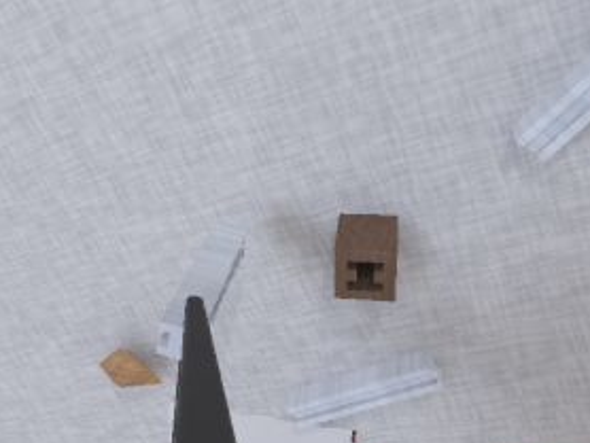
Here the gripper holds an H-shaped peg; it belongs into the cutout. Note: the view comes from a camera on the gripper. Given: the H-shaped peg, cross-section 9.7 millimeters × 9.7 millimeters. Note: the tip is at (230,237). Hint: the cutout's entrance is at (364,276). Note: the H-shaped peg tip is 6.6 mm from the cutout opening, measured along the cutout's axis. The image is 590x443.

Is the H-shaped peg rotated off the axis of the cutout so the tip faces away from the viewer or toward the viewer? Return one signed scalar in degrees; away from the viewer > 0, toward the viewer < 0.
2.6
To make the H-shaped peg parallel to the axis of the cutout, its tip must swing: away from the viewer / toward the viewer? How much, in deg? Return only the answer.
toward, 2.6 degrees
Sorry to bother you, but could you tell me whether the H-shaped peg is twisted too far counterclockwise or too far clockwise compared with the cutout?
Clockwise
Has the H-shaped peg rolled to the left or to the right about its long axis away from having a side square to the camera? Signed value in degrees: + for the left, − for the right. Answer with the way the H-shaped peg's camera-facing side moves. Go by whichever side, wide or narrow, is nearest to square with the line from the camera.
14.9
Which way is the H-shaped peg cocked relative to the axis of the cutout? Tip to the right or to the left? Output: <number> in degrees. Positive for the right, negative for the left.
3.4
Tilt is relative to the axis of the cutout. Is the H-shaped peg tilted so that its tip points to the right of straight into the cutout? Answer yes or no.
yes
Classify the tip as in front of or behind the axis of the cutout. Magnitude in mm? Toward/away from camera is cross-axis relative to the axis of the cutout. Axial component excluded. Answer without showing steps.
in front, 8 mm
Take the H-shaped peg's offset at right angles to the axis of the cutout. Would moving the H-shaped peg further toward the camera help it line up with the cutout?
No
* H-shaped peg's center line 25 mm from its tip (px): (208,281)
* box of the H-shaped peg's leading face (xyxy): [212, 219, 248, 254]
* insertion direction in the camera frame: [0.29, -0.51, 0.81]
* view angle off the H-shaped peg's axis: 31.6 degrees
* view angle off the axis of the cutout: 34.2 degrees
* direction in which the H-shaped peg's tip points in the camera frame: [0.34, -0.46, 0.82]
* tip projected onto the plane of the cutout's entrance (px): (234,226)
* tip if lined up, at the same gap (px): (363,289)
